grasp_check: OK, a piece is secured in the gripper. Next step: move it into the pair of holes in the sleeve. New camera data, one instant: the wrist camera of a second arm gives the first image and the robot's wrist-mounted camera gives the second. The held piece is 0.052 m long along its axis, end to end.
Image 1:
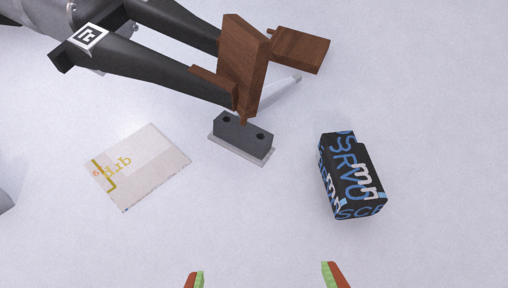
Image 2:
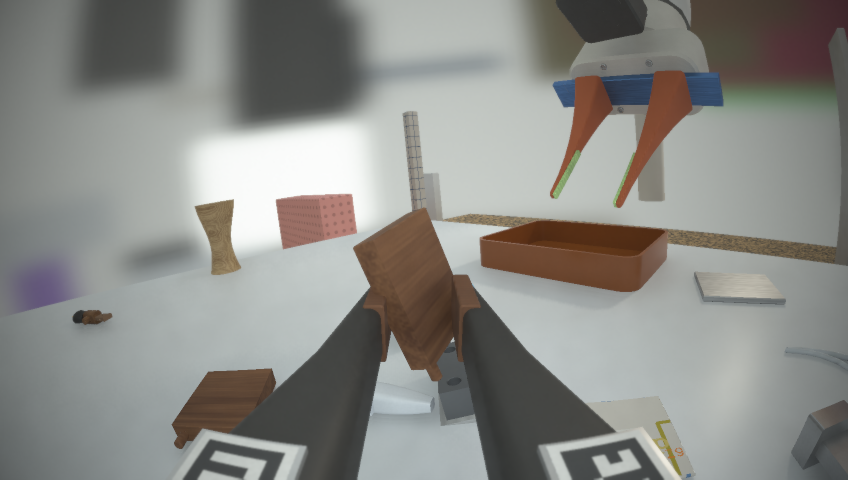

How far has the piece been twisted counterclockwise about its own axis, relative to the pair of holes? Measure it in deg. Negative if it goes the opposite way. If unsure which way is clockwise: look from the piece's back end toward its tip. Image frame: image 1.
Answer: -28

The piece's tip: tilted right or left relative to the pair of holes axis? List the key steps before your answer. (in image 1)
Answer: Tip at [232, 112]
50 mm back along its center line: [246, 30]
If it were straight, that would be at [238, 34]
The difference has a component of 7.0 px right
At about 2.05 px/mm, that's 7.0 / 2.05 = 3.4 mm
Its back end leans asin(3.4 / 50) = 4° that way, so its tip points left
=> left

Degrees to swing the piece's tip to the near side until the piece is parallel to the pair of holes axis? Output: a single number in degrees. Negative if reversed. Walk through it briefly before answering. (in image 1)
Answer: Tip at [232, 112]
50 mm back along its center line: [246, 30]
If it were straight, that would be at [238, 34]
The difference has a component of 6.3 px to the far side
At about 1.02 px/mm, that's 6.3 / 1.02 = 6.2 mm
Its back end leans asin(6.2 / 50) = 7° that way, so its tip points to the near side
=> -7

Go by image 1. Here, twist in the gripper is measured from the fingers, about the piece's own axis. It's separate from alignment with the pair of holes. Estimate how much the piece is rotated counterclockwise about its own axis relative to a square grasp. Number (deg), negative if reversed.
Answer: -28

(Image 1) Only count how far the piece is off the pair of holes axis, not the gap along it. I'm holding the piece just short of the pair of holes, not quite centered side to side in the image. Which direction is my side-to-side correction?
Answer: Rightward.

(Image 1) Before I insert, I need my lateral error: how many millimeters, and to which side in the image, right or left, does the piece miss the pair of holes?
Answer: 7.6 mm, left

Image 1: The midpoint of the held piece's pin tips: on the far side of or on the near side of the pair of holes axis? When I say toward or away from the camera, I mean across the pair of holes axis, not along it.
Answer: far side

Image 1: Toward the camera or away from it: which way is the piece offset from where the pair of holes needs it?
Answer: Away
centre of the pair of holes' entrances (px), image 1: [243, 127]
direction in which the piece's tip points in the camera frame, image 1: [-0.18, 0.76, 0.63]
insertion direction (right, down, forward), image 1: [-0.11, 0.68, 0.72]
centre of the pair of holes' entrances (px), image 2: [451, 364]
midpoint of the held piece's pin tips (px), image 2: [450, 357]
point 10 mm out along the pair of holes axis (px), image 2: [445, 342]
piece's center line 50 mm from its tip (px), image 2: [394, 229]
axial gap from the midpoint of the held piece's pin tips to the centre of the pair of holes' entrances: 7.7 mm
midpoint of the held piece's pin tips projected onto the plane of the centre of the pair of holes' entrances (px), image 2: [455, 375]
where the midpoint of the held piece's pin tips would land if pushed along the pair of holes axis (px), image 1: [231, 122]
